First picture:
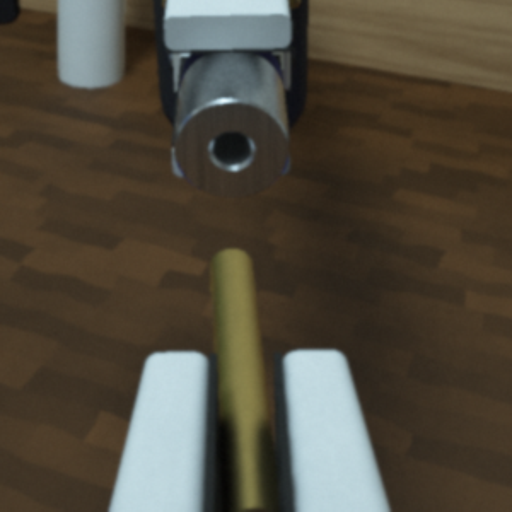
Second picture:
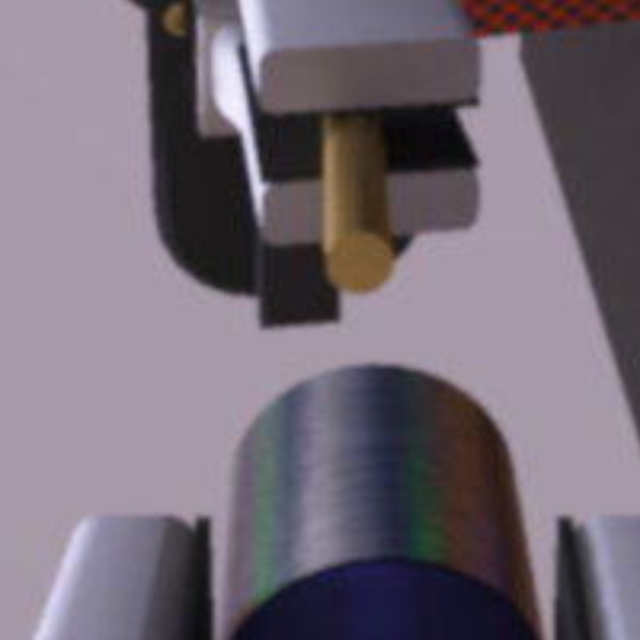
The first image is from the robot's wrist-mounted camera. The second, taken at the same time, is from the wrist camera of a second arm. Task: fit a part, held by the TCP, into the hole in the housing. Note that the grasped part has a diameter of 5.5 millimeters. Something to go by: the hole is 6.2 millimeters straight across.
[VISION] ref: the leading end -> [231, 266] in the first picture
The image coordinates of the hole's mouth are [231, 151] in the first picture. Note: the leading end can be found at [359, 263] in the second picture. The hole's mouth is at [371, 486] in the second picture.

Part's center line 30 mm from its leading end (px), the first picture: [248, 473]
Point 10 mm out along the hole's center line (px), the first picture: [232, 188]
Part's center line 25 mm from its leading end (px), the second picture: [353, 138]
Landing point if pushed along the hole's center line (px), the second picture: [370, 484]
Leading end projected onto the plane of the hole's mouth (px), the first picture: [231, 150]

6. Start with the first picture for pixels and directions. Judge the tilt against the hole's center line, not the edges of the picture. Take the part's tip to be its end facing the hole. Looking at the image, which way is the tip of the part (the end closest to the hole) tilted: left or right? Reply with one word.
left

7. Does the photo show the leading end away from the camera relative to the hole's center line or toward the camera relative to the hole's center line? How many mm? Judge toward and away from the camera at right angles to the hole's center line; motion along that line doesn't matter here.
0 mm
